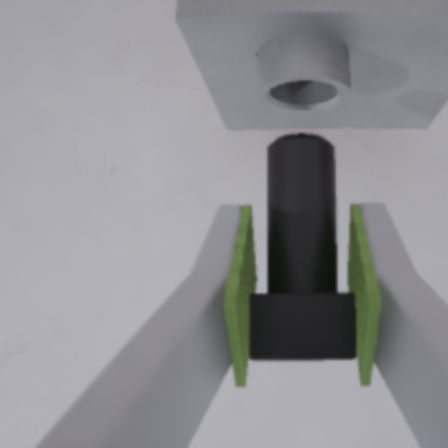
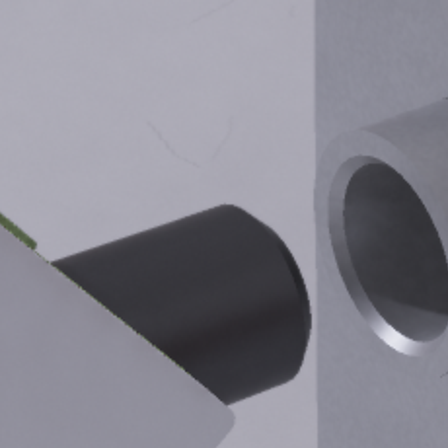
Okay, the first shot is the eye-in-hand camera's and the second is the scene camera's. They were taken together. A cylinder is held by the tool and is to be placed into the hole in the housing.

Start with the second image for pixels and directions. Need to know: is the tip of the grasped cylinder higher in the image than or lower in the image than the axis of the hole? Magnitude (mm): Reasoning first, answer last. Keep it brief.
Tip at (270, 288), hole at (388, 257)
Gap along the axis ≈ 12.2 mm
Pushed straight in, it lands at (381, 247)
Its miss has a component of 11.5 px up in the image
Scale that way ≈ 10.96 px/mm
Offset = 11.5 / 10.96 = 1.0 mm
Answer: 1.0 mm higher
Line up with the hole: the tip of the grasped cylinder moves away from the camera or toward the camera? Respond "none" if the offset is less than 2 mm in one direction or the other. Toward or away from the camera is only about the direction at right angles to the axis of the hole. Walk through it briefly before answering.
The second image: tip at (270, 288), hole at (388, 257)
The first image: tip at (300, 141), hole at (304, 96)
Let g be the gap along the axis, d the offset away from the second image's camera, and s the offset downward in the second image
s ≈ -1.0 mm
In the second image it looks 10.8 mm out along the axis: 0.86 g + 0.51 d = 10.8
In the first image it looks -1.1 mm across the axis (right is positive): -0.79 d + 0.61 s = -1.1
Solving: g = 12.2 mm, d = 0.6 mm
Answer: none
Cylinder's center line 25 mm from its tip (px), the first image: (301, 242)
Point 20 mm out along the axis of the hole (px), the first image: (305, 172)
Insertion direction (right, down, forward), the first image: [-0.01, -1.00, 0.08]
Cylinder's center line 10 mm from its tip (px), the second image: (175, 322)
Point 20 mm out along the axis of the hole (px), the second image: (204, 325)
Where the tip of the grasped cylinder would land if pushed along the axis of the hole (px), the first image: (299, 95)
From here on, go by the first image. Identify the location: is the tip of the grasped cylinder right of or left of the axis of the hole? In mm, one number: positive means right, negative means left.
-1.1
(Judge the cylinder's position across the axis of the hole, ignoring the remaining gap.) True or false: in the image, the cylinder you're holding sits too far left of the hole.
True
